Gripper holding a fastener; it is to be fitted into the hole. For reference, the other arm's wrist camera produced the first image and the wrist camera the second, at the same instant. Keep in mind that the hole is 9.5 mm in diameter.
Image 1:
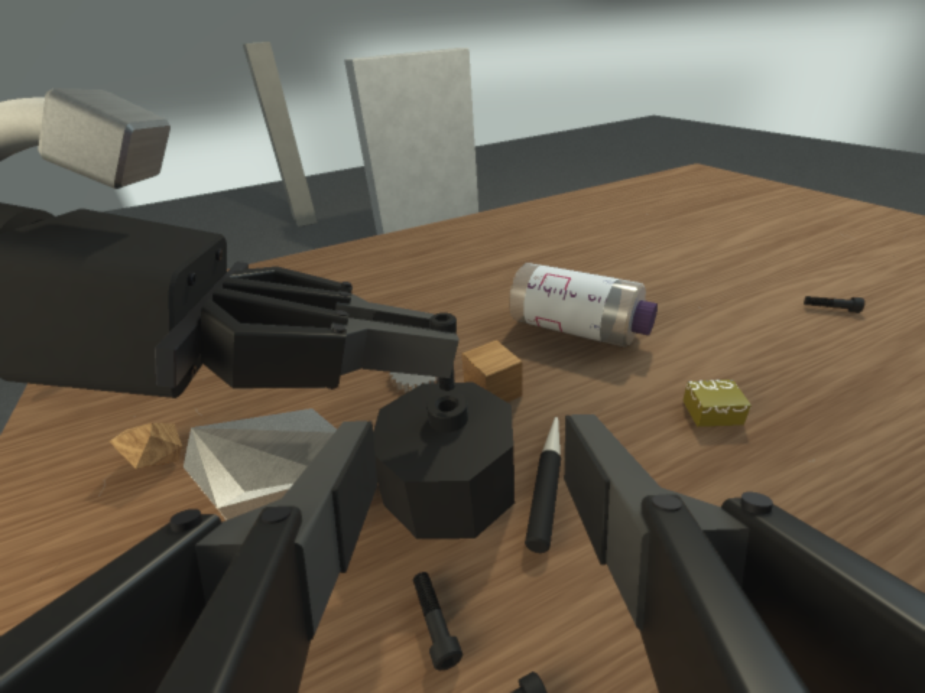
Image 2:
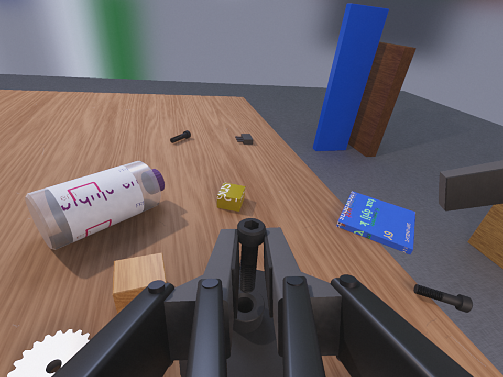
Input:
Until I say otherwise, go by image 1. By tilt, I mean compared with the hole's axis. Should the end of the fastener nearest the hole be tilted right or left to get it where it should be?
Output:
right

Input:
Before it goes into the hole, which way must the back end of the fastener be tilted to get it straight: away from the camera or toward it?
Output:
The back end must be tilted 2° toward the camera.

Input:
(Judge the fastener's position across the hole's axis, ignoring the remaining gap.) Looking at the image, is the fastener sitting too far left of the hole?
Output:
No

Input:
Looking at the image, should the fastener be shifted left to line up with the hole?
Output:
Yes
